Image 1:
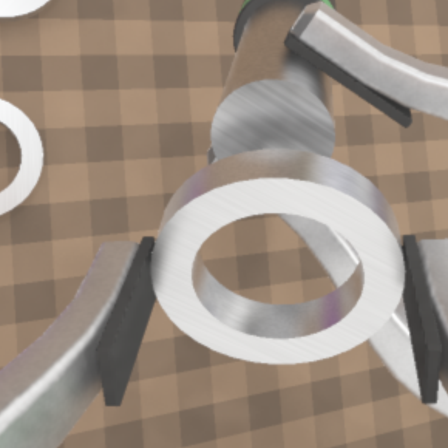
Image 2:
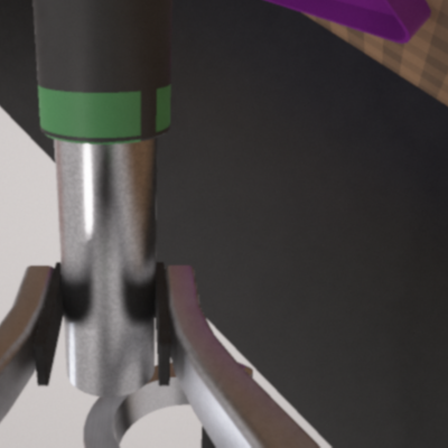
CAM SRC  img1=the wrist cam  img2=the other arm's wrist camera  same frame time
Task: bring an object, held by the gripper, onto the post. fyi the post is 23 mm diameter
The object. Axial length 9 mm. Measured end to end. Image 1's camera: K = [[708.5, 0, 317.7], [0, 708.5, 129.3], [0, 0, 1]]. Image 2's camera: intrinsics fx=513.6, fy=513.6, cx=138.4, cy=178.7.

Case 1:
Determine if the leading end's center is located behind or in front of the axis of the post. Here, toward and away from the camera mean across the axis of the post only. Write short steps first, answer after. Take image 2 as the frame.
Image 2: leading end at [176, 416], post at [110, 365]
Image 1: leading end at [280, 247], post at [272, 138]
Let g be the gap along the axis, d the offset away from image 2's camera, and s the offset to the right in image 2
s ≈ 16.6 mm
In image 2 it looks 12.1 mm out along the axis: 0.79 g - 0.62 d + 0.05 s = 12.1
In image 1 it looks 4.1 mm across the axis (right is positive): -0.9 d - 0.43 s = 4.1
Solving: g = 4.5 mm, d = -12.5 mm
=> in front

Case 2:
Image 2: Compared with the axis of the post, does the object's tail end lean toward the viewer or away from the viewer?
toward

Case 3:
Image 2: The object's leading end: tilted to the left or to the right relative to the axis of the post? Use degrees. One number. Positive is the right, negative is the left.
-8
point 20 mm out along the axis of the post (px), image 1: [266, 189]
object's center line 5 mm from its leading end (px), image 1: [279, 265]
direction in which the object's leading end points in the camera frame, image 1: [0.00, -0.54, 0.84]
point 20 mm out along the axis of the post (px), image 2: [112, 426]
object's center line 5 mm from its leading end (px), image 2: [179, 434]
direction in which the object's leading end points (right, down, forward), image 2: [-0.13, -0.96, -0.23]
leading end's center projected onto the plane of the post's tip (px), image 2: [177, 401]
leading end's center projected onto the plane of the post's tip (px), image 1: [281, 234]

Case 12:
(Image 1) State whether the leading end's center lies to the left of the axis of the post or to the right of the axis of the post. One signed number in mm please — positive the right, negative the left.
3.5

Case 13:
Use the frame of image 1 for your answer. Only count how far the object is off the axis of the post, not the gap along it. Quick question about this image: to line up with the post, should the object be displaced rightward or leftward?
It should be displaced leftward.

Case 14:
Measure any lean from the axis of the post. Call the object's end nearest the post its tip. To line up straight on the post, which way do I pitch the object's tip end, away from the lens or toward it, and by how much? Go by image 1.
Away from the lens, 9°

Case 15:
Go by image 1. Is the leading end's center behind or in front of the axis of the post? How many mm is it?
behind, 20.5 mm

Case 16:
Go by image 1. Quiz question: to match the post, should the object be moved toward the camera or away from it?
Toward it

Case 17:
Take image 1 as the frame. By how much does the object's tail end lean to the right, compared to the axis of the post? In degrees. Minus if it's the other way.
1

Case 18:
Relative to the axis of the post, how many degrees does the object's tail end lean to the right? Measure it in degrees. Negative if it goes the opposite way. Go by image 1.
1
